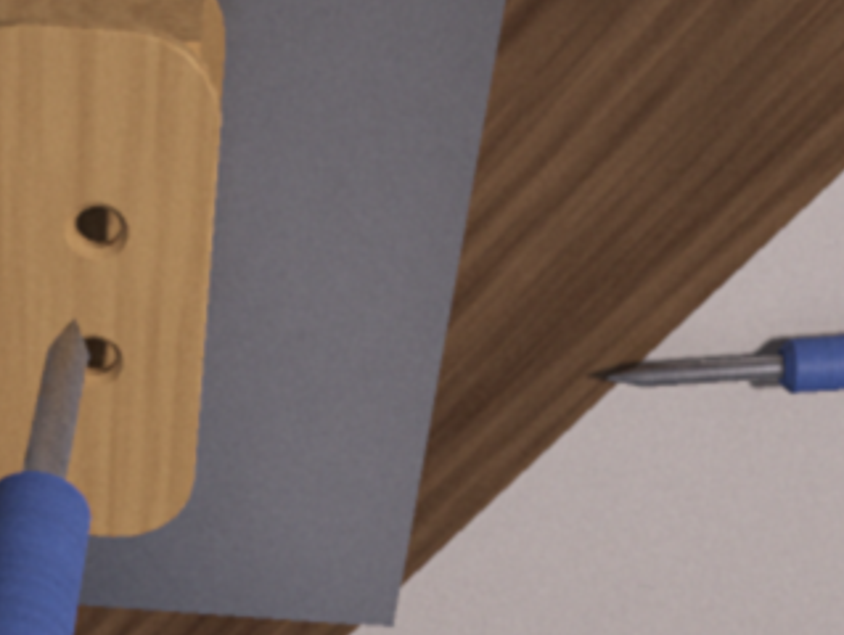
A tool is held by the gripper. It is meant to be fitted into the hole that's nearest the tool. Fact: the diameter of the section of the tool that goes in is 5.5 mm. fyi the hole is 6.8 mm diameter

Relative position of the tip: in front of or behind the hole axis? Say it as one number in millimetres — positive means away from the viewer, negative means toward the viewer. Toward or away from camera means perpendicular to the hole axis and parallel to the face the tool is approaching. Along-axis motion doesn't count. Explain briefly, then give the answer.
Tip at (74, 321), hole at (96, 231)
Gap along the axis ≈ 22.0 mm
Pushed straight in, it lands at (88, 244)
Its miss has a component of 13.7 px away from the viewer
Scale that way ≈ 6.19 px/mm
Offset = 13.7 / 6.19 = 2.2 mm
Answer: 2.2

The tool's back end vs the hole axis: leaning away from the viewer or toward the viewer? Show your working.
If it were straight, the tool would be seen about 31° from end-on
It's seen about 33° from end-on
Its back end leans 33 - 31 = 2° away from the viewer, so its tip points toward the viewer
Answer: Away

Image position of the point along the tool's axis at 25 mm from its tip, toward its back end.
(52, 430)

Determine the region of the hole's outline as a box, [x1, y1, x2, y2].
[73, 210, 119, 252]

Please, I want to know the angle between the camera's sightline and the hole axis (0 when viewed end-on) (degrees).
28°

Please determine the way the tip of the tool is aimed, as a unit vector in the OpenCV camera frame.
[0.08, -0.66, 0.74]

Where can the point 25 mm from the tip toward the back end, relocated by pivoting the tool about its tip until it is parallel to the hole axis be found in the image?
(55, 424)

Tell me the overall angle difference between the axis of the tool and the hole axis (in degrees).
2°
